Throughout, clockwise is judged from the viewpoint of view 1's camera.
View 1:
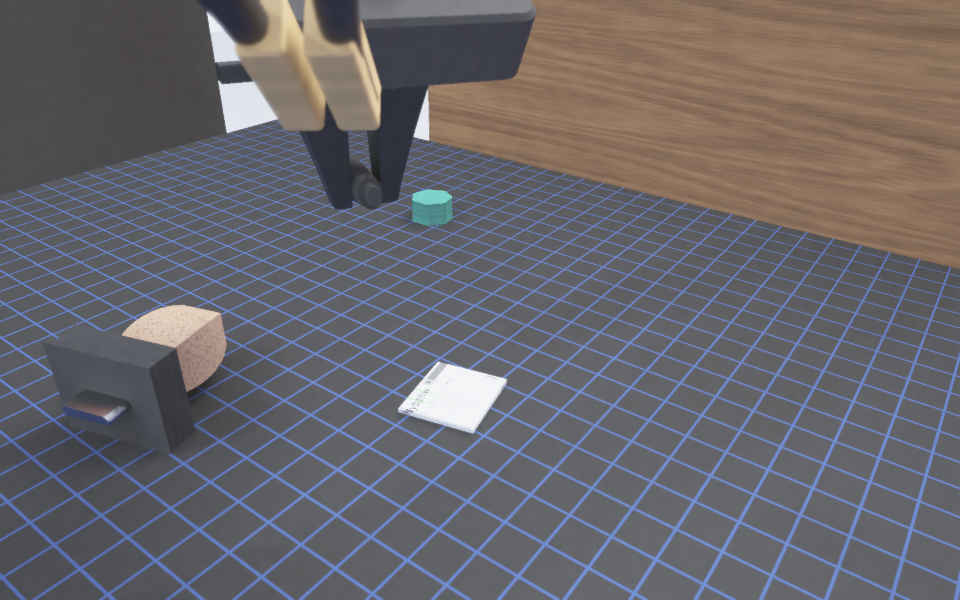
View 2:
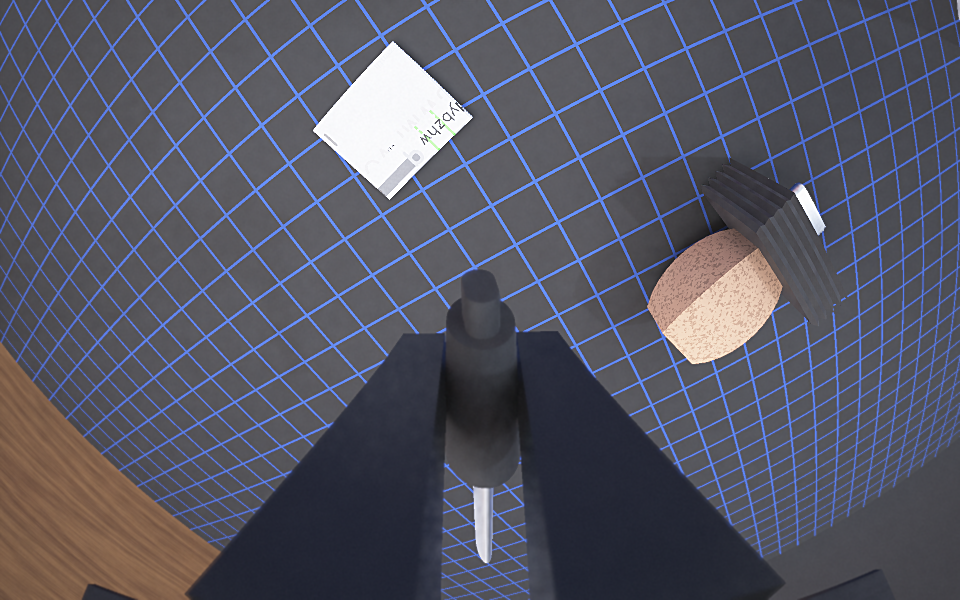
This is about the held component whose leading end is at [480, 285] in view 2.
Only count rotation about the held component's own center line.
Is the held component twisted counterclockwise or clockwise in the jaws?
Counterclockwise
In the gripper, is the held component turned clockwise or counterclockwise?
Counterclockwise
